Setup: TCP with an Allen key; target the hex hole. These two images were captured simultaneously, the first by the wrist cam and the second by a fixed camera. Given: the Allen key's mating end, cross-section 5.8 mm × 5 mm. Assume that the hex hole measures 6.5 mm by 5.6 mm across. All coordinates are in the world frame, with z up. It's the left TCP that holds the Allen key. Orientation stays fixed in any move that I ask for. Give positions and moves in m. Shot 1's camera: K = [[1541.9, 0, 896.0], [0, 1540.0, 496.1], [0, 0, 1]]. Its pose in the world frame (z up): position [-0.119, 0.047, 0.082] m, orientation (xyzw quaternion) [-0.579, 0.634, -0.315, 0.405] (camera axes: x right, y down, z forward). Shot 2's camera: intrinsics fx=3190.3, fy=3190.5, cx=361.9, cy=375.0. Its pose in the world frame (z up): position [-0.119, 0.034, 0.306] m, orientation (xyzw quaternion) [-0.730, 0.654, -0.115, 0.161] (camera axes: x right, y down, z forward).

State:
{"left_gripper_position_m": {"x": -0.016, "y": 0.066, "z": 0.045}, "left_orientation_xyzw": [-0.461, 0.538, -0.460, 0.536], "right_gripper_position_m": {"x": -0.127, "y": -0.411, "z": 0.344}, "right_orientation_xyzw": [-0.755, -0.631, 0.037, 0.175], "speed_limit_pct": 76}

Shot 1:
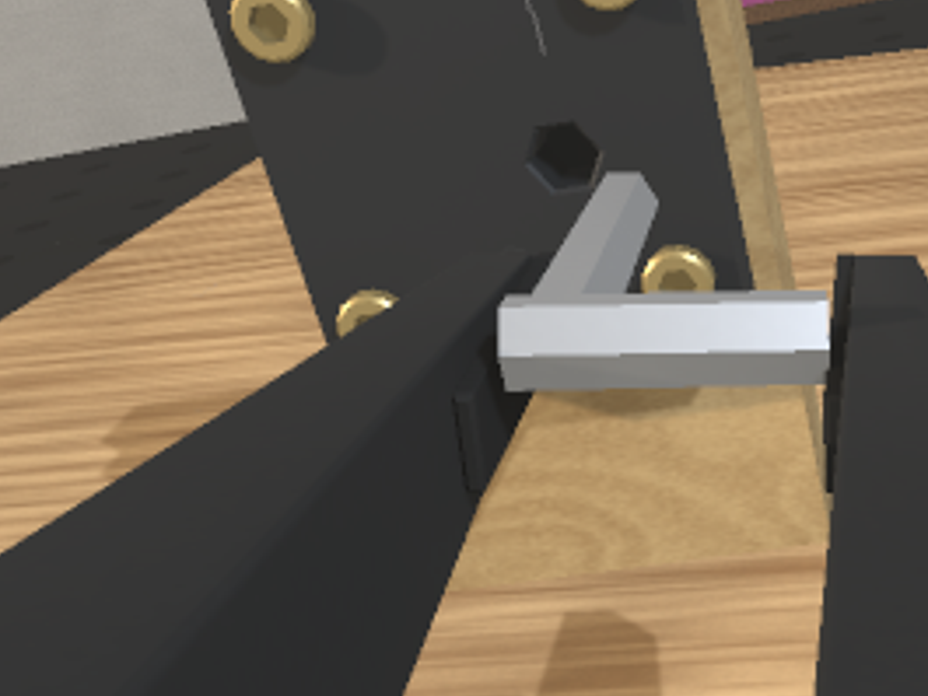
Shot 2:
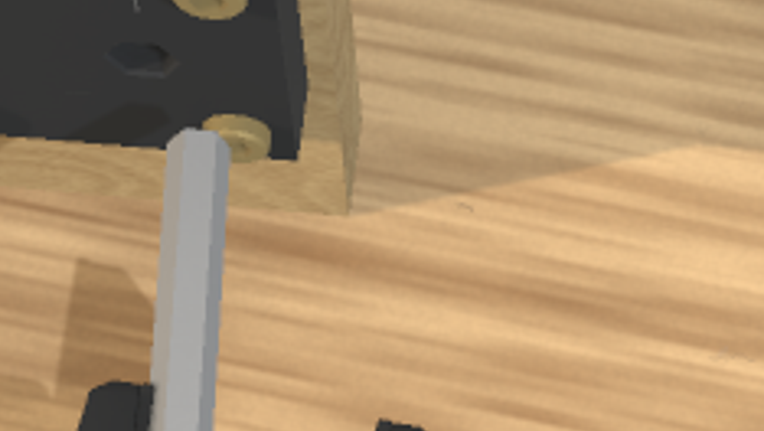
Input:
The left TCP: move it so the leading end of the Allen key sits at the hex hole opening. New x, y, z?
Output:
{"x": -0.010, "y": 0.072, "z": 0.048}
